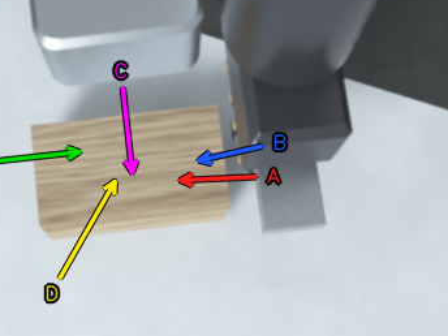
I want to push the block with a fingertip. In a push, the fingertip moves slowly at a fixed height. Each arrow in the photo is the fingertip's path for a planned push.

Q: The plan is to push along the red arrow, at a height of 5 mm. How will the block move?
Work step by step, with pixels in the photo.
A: The push goes from (255, 176) to (180, 180).
In the photo, it goes mostly left.
The center of mass is at (131, 174). Projected to the push's height, it's at (132, 181).
The push's line passes through the center of mass.
Pushing left, through the center of mass, slides it with almost no turn.
Answer: It slides along with almost no turn.
